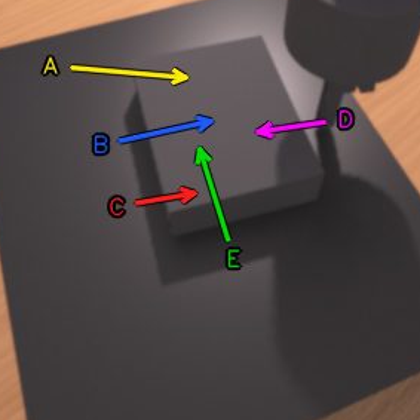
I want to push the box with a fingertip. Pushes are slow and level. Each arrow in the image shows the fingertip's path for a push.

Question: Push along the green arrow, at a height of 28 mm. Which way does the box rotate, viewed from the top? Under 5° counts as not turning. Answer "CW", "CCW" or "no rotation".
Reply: CW
